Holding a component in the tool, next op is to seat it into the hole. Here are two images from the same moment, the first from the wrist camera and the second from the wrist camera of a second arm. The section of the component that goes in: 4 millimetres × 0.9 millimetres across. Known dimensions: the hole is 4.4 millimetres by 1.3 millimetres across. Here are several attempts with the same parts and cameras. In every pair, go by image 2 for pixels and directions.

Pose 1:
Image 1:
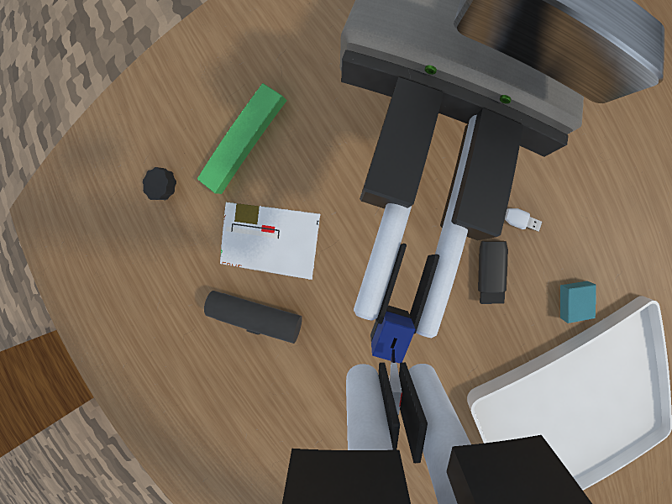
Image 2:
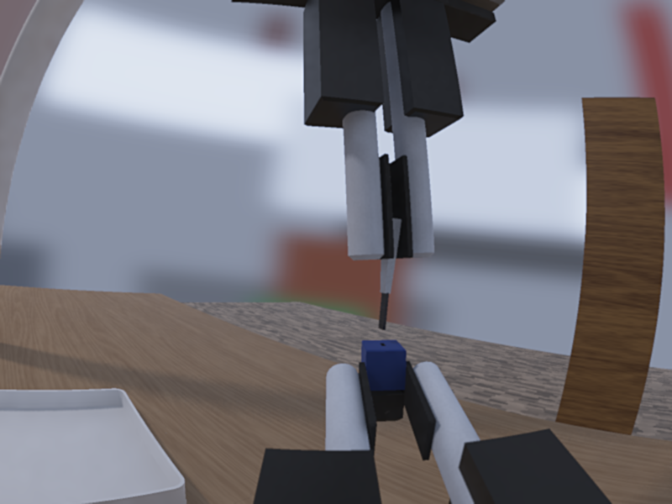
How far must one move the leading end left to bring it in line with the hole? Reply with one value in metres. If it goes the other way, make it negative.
0.000

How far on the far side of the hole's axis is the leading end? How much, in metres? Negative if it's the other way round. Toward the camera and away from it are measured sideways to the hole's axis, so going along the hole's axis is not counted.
0.002

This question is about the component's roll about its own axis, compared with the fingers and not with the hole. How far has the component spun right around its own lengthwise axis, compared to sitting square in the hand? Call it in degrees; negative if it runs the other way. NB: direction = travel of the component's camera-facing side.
-2

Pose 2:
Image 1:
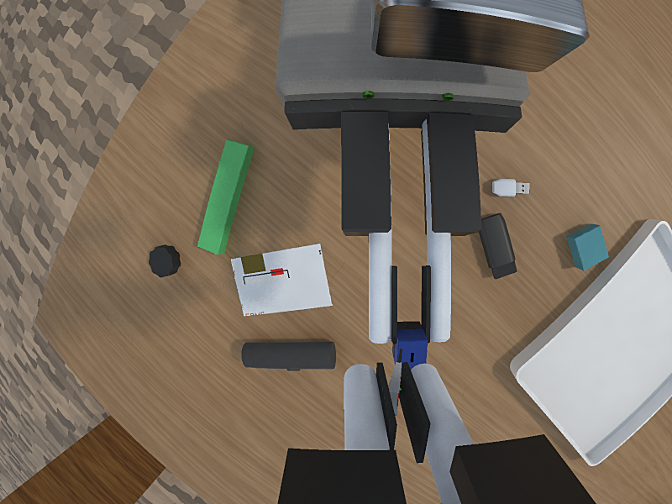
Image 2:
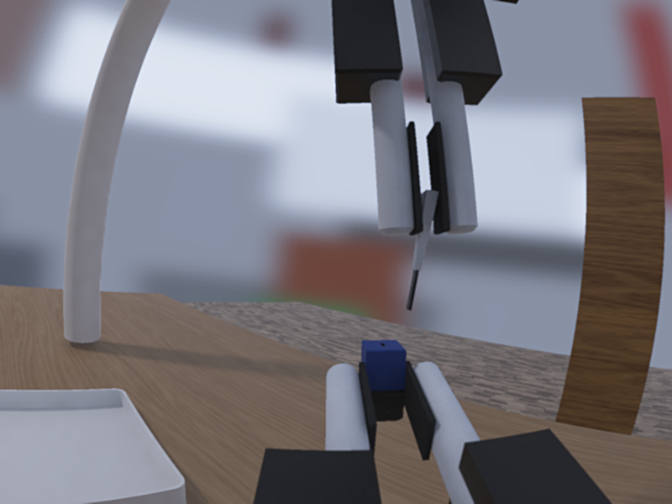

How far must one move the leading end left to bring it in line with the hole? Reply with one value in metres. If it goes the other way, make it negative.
0.008

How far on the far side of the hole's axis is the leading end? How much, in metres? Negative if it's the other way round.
-0.007

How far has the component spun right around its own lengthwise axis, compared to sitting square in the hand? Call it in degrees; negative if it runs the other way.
0

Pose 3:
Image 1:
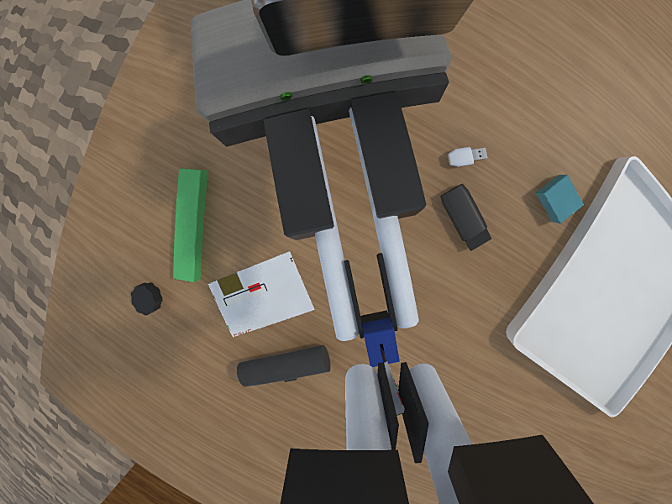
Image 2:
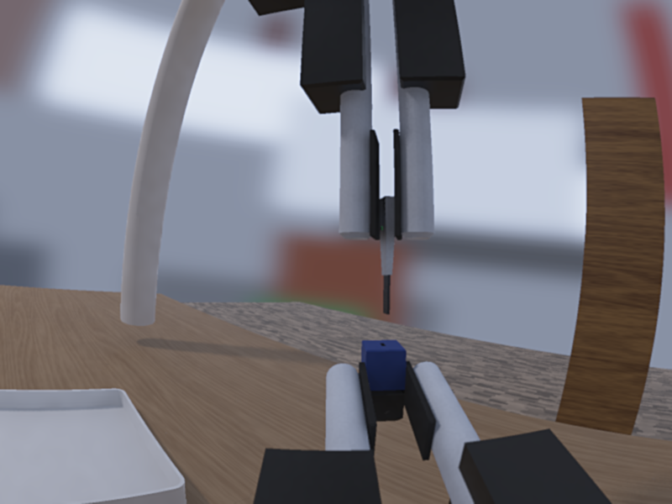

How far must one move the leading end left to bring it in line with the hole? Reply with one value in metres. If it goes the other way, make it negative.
0.001

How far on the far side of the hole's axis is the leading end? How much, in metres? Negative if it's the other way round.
-0.003

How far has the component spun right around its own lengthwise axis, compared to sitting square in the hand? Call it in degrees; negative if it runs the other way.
23

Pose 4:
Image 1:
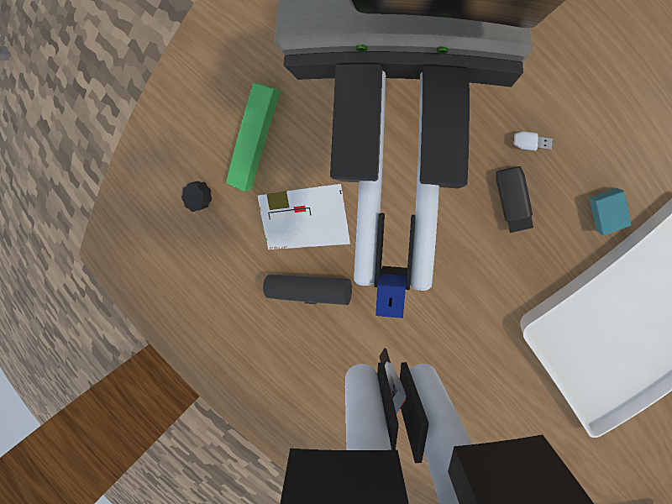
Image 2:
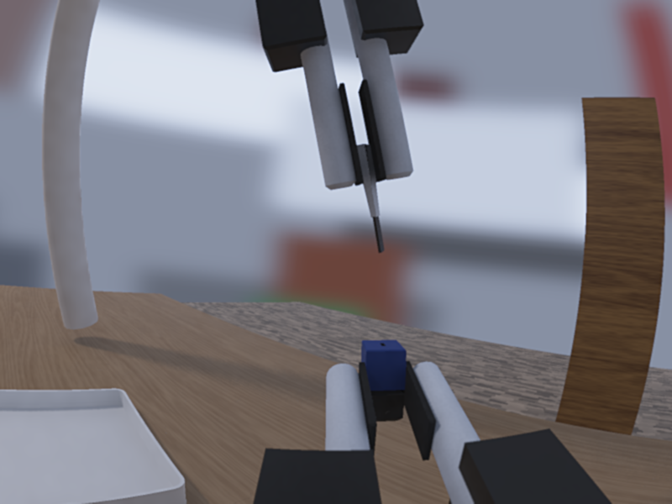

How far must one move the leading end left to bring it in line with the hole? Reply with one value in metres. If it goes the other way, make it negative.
-0.001

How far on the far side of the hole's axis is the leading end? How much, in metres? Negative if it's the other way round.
0.006
